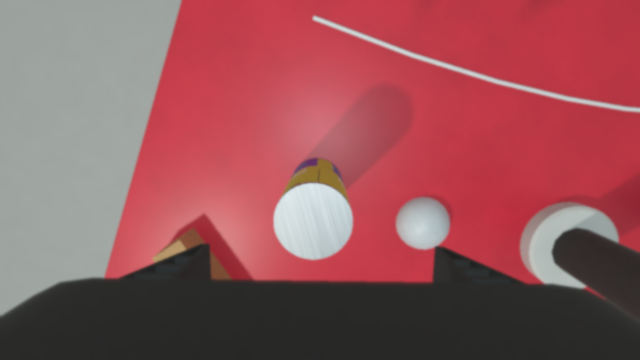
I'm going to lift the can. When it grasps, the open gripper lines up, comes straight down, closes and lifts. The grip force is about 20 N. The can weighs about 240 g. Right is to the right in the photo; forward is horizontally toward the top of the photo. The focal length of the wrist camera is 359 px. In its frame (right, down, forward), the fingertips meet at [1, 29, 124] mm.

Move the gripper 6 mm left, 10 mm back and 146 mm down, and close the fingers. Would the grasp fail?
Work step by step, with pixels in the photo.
Open fingertips: [264, 195] and [366, 197]
Their height above the table: 102 mm
Way in: clear.
The fingers overlap it by 32 mm from their tips.
Width at the pads: 52 mm
Once gripped, the pads press on it about 5° from head-on.
Weight: about 240 g
Center of mass: [315, 198], 10 mm horizontally from the middle of where it's gripped
The pads can hold that.
Answer: No
